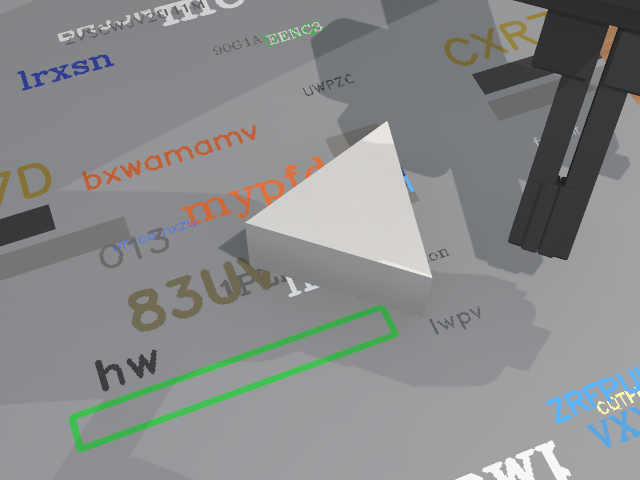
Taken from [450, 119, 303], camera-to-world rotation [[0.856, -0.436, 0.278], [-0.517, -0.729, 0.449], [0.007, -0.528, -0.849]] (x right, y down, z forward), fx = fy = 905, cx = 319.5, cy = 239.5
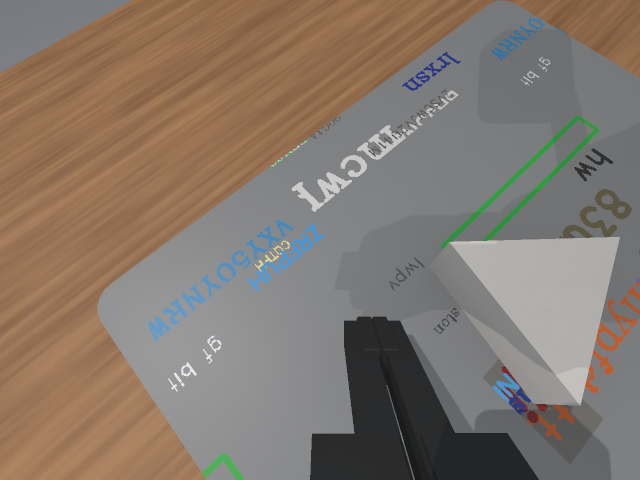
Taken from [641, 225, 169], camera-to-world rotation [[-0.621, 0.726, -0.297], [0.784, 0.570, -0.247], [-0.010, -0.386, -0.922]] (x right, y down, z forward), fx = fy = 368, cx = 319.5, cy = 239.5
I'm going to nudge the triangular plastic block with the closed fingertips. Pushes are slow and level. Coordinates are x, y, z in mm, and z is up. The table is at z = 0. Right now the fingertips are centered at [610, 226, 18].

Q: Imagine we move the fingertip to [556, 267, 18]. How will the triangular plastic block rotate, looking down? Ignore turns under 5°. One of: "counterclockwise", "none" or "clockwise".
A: clockwise

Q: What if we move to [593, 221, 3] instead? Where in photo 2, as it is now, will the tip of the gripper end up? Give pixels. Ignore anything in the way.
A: [380, 299]

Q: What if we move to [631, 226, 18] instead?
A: [340, 374]

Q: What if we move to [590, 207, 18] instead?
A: [362, 266]

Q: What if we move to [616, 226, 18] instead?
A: [362, 343]
